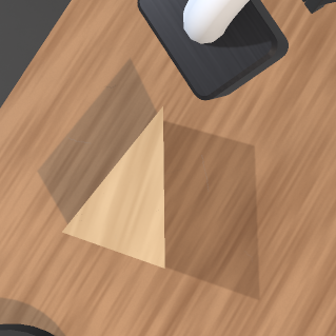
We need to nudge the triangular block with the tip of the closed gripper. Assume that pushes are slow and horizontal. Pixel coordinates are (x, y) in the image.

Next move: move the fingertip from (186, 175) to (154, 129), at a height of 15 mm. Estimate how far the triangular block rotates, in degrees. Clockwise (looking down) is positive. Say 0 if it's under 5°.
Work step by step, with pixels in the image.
In the image, it goes mostly up.
The center of mass is at (130, 202).
The push's line passes right of the center of mass.
Pushing up, right of the center of mass, turns it counterclockwise.
Answer: -13
